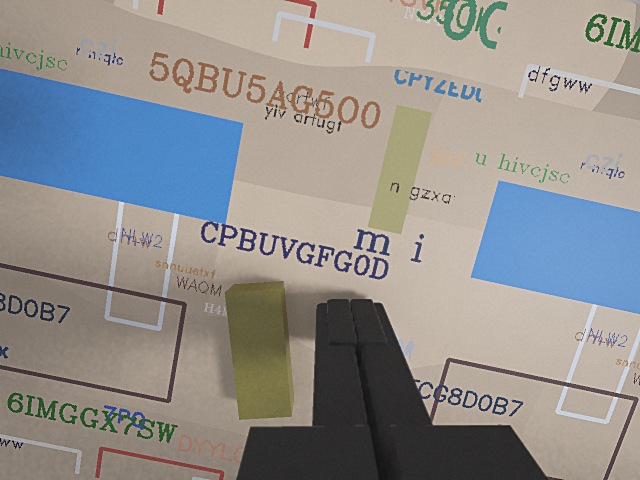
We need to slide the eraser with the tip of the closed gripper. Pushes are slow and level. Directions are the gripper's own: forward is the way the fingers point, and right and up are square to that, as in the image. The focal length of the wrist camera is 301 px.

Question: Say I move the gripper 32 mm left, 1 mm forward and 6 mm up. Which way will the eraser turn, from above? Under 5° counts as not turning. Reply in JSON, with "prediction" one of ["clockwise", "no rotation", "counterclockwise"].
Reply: {"prediction": "counterclockwise"}

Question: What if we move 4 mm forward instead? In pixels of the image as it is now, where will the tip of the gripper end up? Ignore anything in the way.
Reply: (348, 317)

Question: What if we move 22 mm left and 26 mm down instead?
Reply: (295, 379)
